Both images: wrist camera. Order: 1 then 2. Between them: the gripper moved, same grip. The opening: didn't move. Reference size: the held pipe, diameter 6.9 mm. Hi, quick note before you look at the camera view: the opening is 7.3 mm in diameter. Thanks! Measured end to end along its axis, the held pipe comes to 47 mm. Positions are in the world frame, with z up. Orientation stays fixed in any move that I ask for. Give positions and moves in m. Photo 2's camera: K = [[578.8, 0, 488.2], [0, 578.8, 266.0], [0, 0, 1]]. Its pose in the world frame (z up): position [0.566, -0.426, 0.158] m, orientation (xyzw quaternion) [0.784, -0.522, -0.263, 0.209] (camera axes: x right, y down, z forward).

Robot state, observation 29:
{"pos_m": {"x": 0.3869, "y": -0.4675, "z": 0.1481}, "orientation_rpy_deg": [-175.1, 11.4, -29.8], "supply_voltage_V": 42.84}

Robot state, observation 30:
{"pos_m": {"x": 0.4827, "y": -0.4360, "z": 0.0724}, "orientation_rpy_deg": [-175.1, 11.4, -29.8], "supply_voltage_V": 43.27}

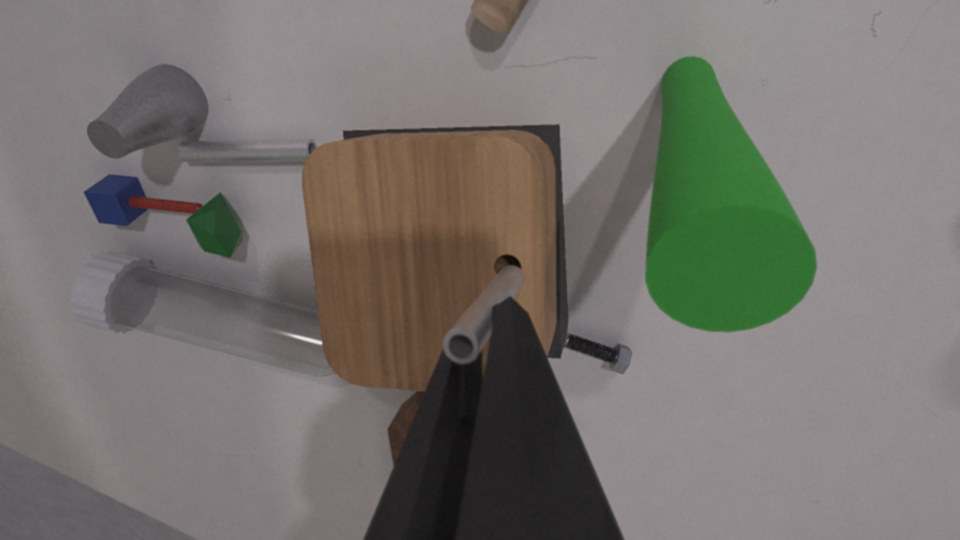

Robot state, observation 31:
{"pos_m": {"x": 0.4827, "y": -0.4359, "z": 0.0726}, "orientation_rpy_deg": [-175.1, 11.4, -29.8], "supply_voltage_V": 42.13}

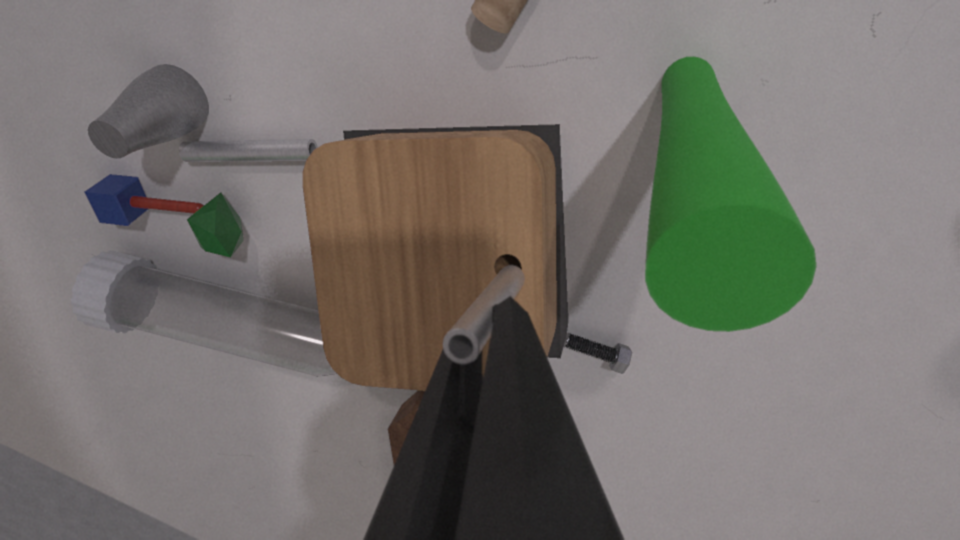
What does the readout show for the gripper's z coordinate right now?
0.0726 m

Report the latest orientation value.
[-175.1, 11.4, -29.8]

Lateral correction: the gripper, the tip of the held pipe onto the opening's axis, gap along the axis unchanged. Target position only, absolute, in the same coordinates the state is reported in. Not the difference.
{"x": 0.4838, "y": -0.4338, "z": 0.0719}

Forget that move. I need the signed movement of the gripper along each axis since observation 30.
{"x": 0.0000, "y": 0.0001, "z": 0.0002}
